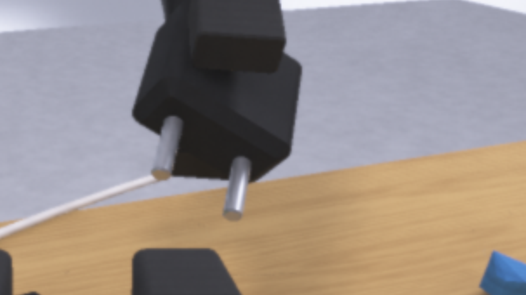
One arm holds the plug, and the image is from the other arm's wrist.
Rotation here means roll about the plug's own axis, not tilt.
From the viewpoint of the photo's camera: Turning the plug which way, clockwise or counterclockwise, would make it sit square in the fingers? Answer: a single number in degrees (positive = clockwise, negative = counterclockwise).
-25
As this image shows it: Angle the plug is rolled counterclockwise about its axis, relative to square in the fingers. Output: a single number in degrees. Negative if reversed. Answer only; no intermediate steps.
-25
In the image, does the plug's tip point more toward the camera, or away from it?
toward
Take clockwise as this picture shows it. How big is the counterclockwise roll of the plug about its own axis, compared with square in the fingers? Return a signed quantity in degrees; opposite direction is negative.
-25
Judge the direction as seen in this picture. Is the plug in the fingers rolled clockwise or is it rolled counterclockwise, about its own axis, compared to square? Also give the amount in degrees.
clockwise, 25°
